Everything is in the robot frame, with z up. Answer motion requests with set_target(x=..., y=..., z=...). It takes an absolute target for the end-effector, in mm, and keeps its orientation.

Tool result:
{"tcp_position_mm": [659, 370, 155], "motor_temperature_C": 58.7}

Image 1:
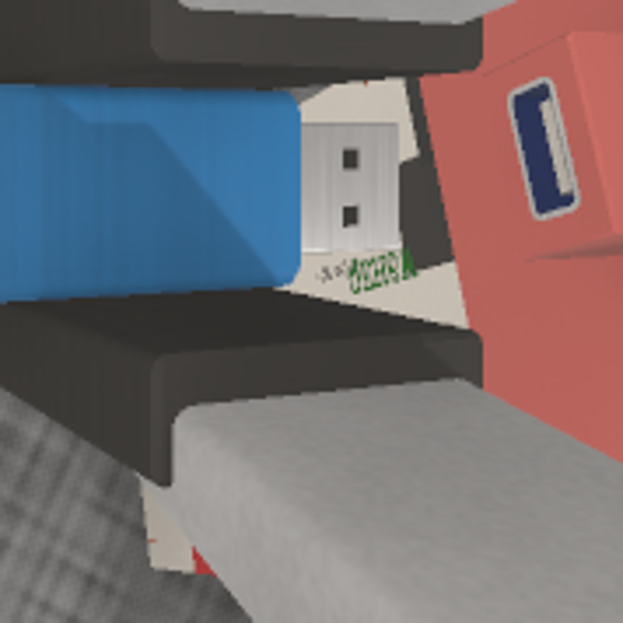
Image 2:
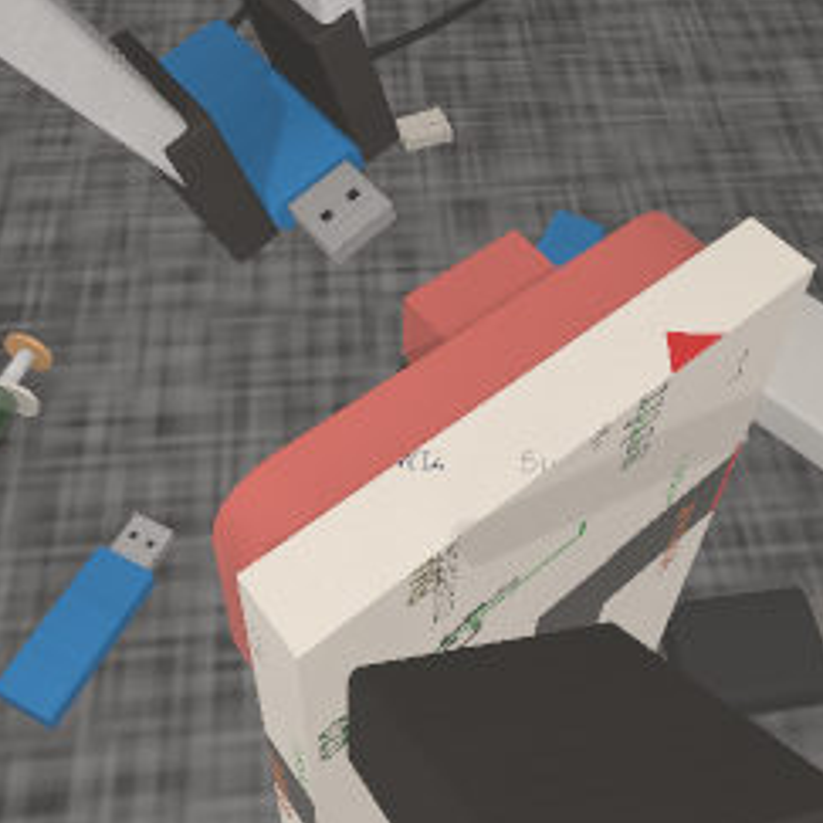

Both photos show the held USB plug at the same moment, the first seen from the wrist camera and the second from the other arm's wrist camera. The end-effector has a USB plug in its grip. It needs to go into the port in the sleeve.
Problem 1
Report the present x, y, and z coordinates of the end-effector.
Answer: [659, 370, 155]

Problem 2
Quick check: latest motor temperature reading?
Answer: 58.7 C
